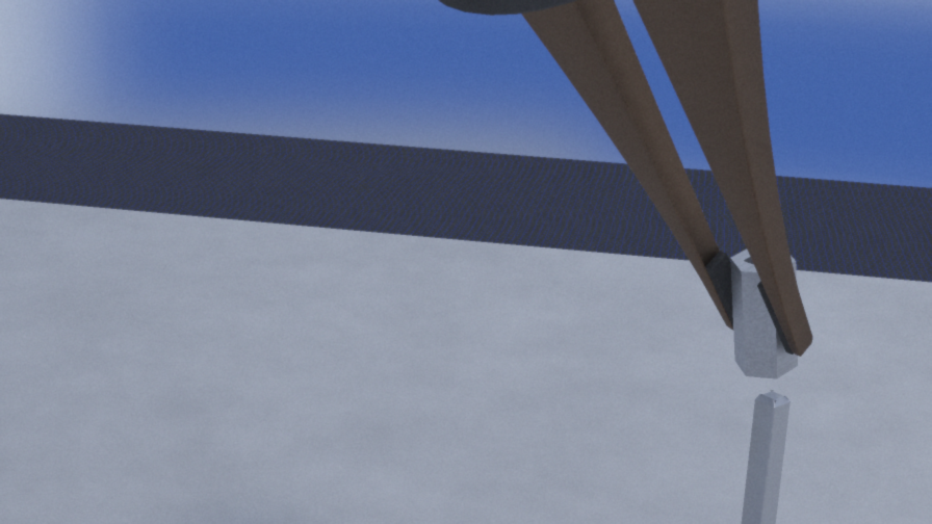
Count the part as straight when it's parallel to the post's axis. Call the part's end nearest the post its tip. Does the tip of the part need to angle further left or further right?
Further left
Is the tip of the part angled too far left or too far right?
Too far right
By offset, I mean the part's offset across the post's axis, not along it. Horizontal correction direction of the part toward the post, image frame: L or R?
R
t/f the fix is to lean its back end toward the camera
false
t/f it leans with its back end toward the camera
true
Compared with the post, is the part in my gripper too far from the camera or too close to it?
It's too far from the camera.
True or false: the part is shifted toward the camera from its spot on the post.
False
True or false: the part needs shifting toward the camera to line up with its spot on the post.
True
